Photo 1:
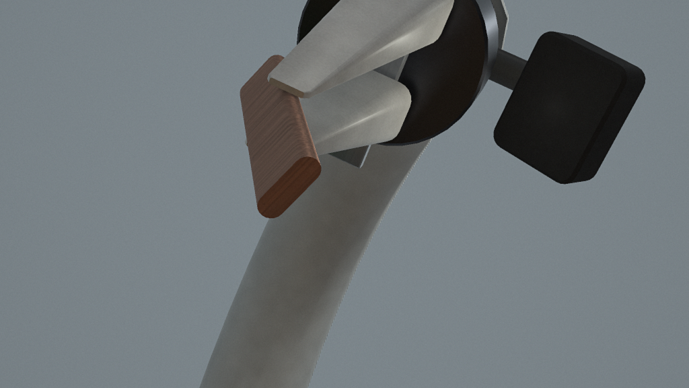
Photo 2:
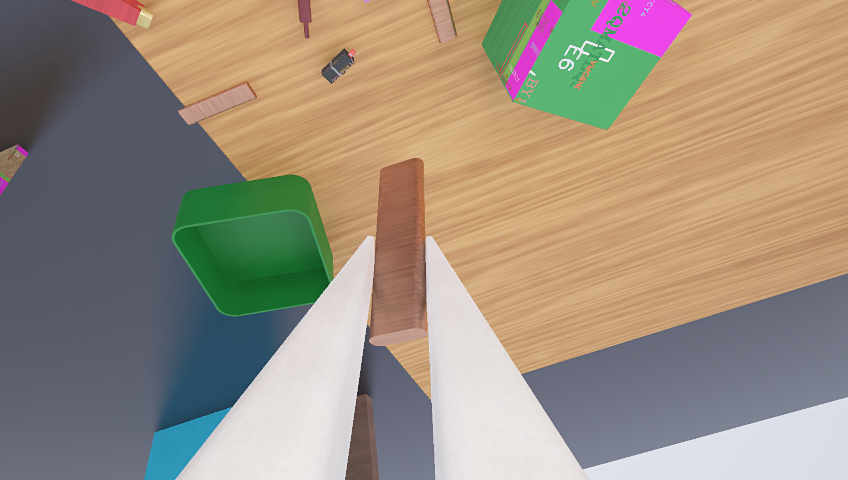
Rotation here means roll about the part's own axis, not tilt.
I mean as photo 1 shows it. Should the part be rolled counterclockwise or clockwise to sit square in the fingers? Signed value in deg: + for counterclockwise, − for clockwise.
23
